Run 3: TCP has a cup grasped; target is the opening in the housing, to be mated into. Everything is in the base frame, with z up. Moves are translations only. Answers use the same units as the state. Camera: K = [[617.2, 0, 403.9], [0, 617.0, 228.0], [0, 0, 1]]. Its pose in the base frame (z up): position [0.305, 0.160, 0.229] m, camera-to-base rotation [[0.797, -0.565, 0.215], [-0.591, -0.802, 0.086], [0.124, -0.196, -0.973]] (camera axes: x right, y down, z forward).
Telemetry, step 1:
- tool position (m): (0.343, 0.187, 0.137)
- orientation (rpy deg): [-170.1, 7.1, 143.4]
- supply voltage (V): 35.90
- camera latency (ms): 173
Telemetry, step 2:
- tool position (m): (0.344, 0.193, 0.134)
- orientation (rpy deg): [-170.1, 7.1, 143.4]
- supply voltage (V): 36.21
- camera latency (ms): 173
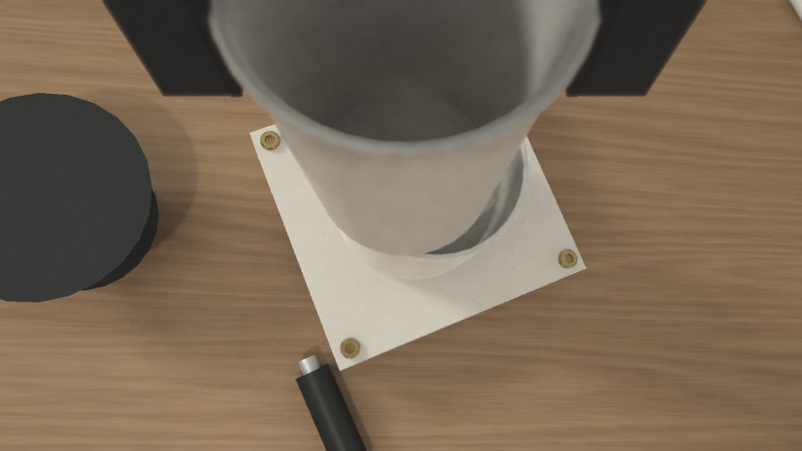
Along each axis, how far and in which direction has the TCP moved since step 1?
(0.001, 0.006, -0.003)
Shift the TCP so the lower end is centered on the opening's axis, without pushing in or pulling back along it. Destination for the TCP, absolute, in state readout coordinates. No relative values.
(0.355, 0.192, 0.134)
